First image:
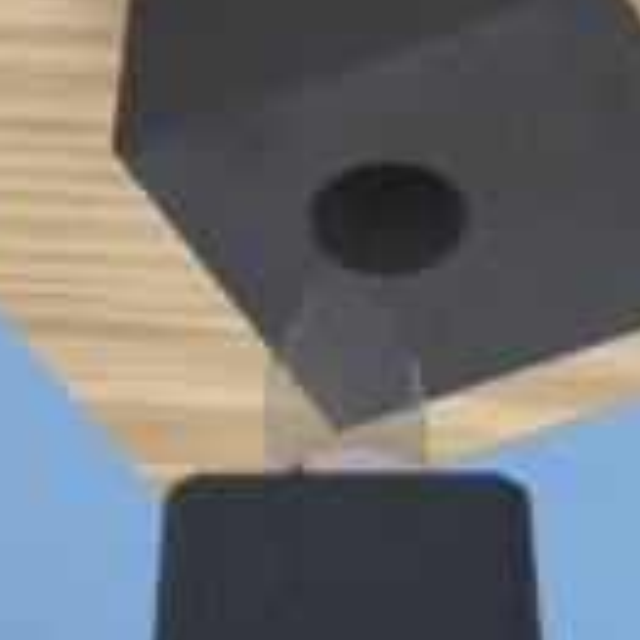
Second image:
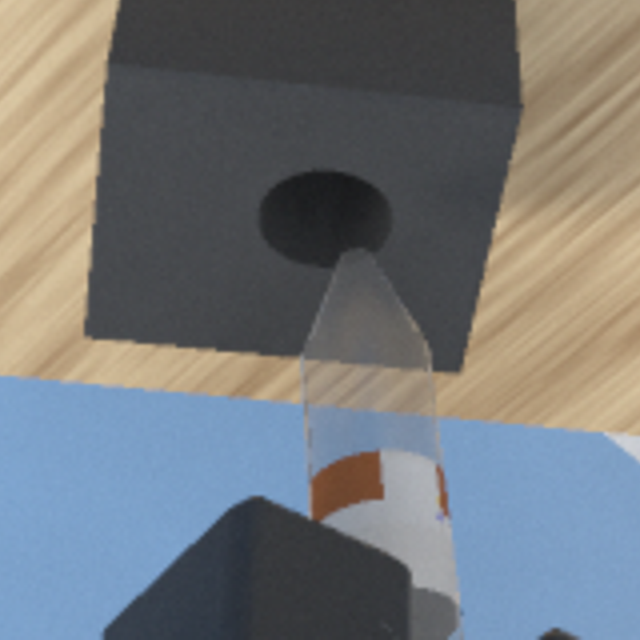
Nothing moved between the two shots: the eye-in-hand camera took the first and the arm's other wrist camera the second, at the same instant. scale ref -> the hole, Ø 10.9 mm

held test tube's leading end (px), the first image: [336, 285]
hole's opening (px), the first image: [388, 219]
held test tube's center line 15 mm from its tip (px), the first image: [348, 463]
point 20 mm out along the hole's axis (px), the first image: [393, 482]
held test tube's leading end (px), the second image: [356, 258]
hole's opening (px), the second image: [325, 219]
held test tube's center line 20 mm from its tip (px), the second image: [378, 507]
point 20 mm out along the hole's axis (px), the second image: [315, 432]
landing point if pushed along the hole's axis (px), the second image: [357, 198]
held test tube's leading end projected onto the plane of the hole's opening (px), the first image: [337, 211]
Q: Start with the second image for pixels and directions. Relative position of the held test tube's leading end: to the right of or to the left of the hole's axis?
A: right
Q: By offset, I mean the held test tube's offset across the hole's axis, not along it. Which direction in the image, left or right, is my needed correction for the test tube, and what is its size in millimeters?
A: Left, 2.5 mm
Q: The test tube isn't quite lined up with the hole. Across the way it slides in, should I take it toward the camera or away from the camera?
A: away
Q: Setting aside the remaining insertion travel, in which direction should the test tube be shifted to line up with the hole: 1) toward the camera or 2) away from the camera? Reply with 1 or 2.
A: 2
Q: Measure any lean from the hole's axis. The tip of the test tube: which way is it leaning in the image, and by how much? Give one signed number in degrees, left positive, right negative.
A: 6°
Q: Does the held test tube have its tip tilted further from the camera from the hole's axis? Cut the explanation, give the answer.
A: no
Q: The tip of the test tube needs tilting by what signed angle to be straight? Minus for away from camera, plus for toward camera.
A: -7°
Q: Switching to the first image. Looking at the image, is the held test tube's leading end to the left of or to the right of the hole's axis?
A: left
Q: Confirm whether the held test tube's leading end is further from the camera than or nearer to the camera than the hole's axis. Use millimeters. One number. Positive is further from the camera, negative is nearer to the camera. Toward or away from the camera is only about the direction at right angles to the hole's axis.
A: -0.8
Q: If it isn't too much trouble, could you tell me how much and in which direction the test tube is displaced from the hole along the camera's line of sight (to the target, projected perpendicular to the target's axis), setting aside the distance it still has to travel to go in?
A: 0.8 mm toward the camera
